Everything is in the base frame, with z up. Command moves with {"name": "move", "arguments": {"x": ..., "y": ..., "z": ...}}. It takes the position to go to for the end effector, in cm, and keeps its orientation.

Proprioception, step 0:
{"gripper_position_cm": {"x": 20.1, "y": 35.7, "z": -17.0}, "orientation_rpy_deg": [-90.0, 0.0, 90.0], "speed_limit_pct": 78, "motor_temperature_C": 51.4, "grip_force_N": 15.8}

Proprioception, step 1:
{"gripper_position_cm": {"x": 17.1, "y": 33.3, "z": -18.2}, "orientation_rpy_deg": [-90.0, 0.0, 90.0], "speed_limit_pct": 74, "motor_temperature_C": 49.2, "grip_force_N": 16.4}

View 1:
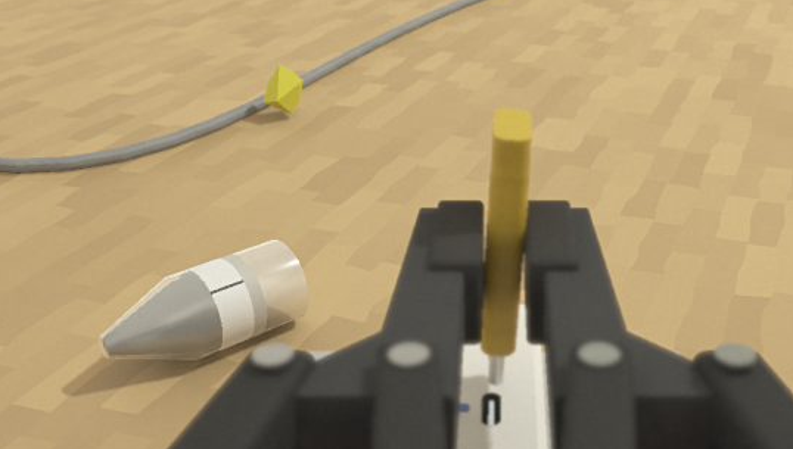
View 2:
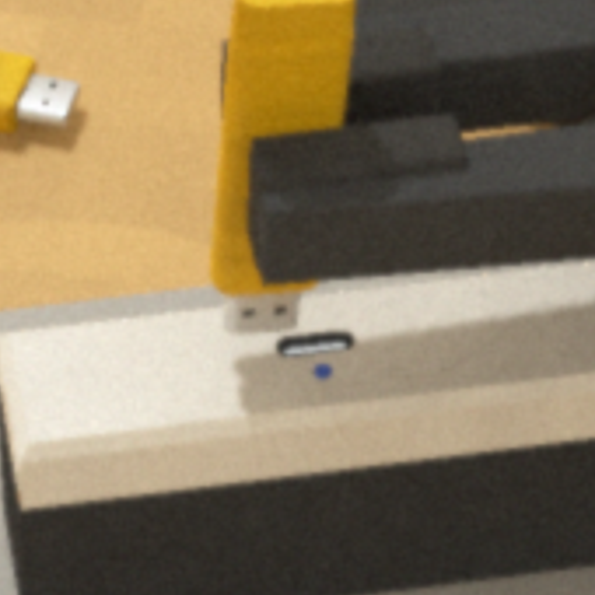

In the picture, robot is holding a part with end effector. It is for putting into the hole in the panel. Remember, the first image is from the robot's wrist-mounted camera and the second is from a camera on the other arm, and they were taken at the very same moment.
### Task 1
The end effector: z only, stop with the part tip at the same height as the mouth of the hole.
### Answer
{"name": "move", "arguments": {"x": 17.1, "y": 33.3, "z": -18.5}}
